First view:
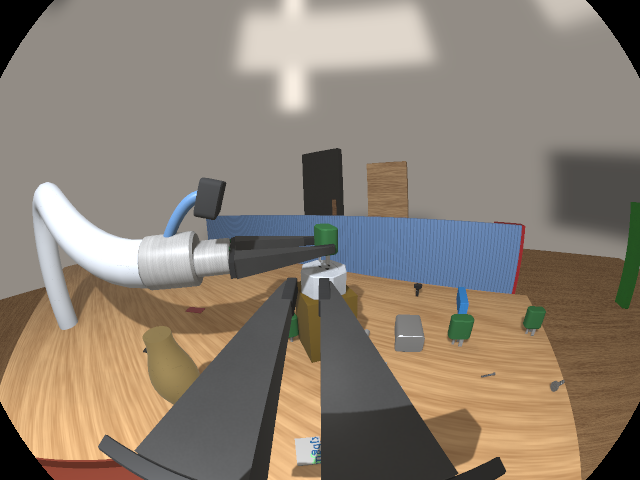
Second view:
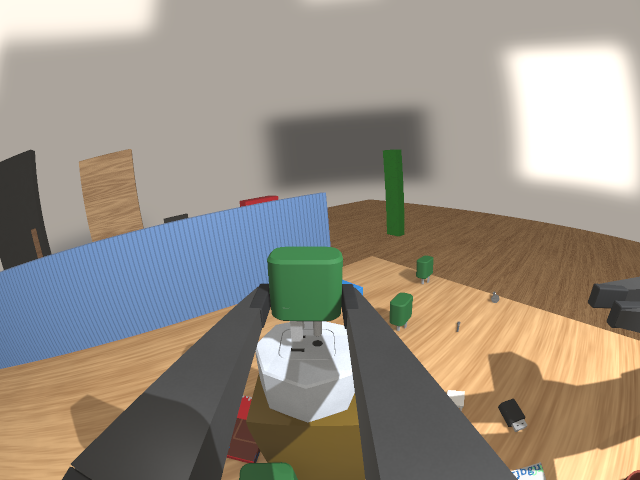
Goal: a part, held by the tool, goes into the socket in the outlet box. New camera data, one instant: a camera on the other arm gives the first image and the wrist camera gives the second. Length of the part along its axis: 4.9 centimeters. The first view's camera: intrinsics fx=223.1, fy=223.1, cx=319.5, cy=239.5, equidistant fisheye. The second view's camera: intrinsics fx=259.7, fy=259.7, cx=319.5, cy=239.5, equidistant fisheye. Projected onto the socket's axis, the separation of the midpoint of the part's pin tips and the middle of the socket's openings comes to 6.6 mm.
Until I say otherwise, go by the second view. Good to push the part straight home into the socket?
Yes. It's lined up and straight, so slide it straight in.
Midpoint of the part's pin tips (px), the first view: [325, 262]
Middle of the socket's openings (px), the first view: [325, 267]
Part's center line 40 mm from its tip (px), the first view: [325, 233]
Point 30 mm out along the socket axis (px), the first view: [325, 245]
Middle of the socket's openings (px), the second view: [307, 343]
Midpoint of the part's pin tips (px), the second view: [307, 334]
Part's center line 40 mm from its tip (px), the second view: [305, 270]
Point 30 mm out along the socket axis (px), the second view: [306, 298]
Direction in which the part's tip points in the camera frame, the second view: [0.00, 0.96, 0.28]
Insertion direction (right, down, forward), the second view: [0.00, 0.96, 0.28]
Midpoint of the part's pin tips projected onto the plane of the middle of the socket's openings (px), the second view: [307, 343]
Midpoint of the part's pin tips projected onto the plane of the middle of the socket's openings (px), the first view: [325, 267]
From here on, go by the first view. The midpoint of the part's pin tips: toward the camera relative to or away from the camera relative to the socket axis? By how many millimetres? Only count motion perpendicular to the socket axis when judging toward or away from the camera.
Toward, 0.1 mm
